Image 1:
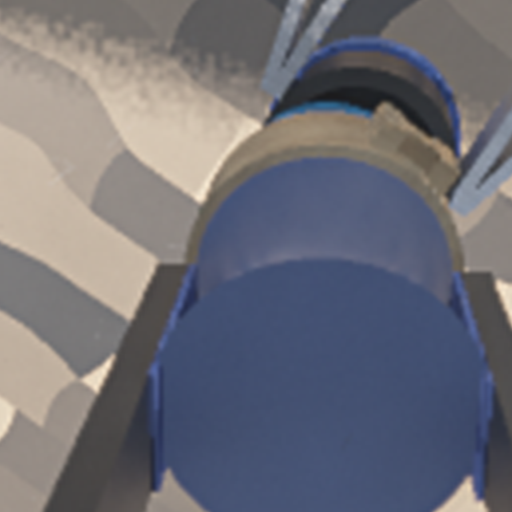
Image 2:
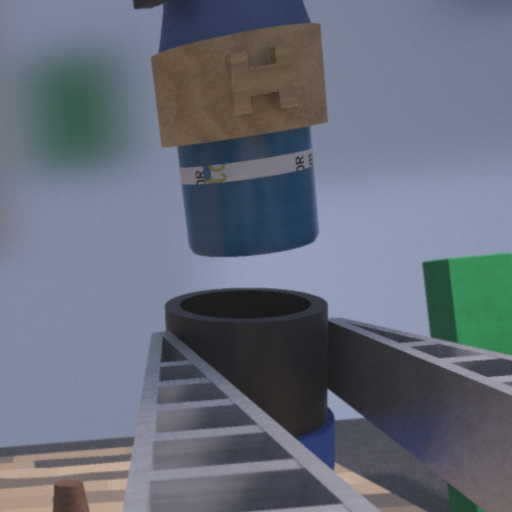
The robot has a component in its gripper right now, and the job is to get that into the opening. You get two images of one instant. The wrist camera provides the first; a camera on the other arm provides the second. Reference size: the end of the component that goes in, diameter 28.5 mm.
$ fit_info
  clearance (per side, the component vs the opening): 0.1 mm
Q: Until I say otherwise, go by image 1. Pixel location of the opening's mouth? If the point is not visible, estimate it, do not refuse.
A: [356, 166]
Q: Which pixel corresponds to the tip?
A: [326, 184]
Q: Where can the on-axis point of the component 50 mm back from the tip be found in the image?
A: [323, 292]
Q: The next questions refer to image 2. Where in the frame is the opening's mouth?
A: [243, 303]
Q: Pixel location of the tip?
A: [252, 244]
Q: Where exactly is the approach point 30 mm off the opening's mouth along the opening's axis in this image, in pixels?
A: [241, 171]
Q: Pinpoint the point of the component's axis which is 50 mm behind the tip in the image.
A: [230, 18]
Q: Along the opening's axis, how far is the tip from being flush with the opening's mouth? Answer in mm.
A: 13 mm
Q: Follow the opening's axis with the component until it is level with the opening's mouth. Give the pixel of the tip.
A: [253, 300]
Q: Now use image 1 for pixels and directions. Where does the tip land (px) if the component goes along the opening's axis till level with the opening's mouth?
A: [332, 168]
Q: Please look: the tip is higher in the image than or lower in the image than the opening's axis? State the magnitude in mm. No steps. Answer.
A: 0 mm
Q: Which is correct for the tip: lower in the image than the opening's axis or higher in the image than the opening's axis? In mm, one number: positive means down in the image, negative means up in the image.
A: 0
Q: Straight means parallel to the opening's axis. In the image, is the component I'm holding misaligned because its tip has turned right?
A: No
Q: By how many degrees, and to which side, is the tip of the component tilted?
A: 4° to the left
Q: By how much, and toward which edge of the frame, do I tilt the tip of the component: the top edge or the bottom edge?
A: 2° toward the bottom edge
